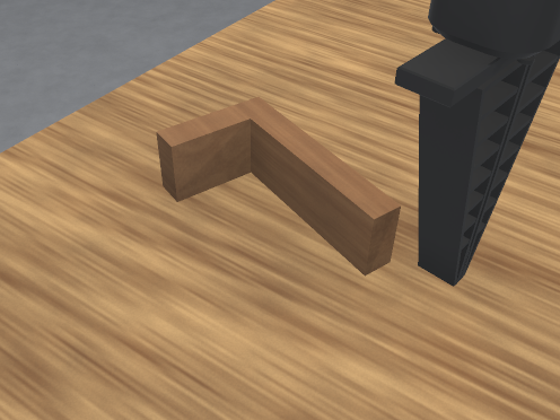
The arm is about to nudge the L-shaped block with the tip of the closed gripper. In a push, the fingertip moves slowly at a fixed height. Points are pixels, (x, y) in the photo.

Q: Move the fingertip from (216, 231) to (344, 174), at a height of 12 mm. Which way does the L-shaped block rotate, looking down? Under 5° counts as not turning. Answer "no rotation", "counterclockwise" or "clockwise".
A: counterclockwise
